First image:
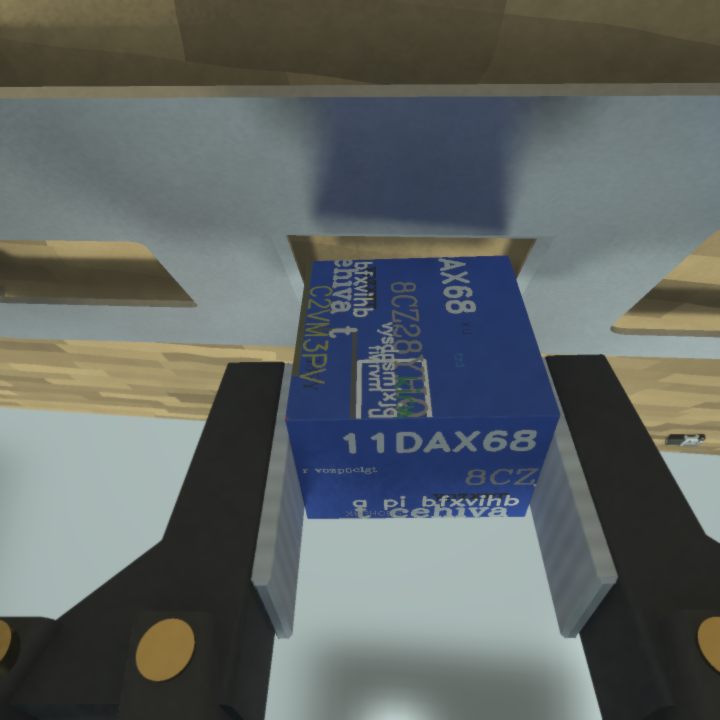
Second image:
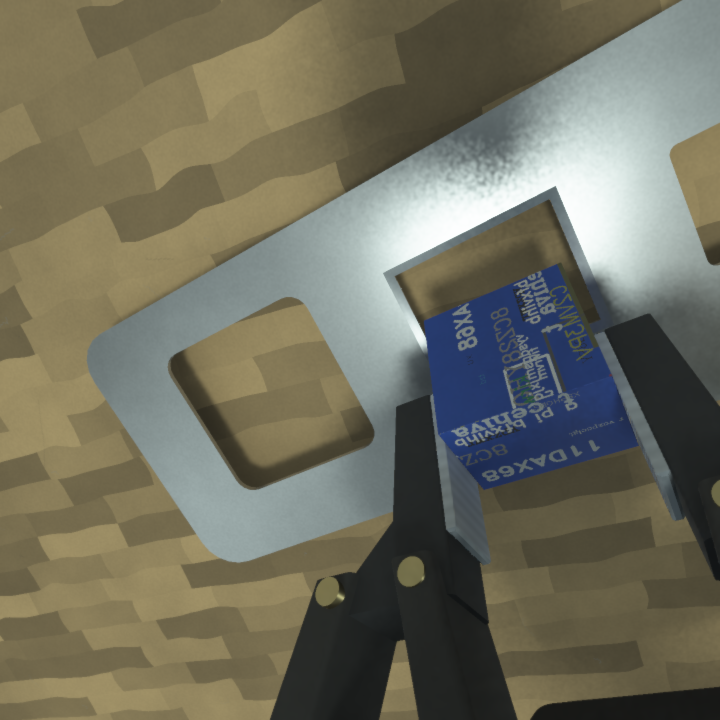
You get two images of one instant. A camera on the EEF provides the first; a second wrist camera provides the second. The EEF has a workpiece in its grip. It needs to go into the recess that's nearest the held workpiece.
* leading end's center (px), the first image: (405, 314)
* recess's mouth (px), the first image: (406, 284)
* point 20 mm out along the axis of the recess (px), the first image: (403, 394)
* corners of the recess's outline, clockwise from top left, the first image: (285, 239), (537, 243), (498, 318), (313, 313)
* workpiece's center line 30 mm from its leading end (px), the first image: (417, 471)
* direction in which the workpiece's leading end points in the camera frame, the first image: [0.01, -0.71, 0.71]
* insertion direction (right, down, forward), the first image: [0.05, -0.95, 0.29]
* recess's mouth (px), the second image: (495, 298)
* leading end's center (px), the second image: (507, 326)
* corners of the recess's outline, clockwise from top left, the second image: (394, 276), (550, 199), (601, 320), (448, 383)
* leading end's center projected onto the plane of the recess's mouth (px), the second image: (504, 317)
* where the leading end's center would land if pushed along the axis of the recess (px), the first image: (407, 271)
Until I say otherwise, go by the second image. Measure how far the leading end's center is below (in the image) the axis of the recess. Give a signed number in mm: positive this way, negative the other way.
4.4
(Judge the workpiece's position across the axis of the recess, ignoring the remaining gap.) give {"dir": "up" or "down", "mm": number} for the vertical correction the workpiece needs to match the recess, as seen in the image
{"dir": "up", "mm": 4.4}
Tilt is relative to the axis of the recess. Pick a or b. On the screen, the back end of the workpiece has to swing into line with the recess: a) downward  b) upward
b
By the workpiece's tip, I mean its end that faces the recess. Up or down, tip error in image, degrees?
Up 26°
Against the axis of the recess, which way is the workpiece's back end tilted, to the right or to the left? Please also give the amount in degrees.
right, 10°
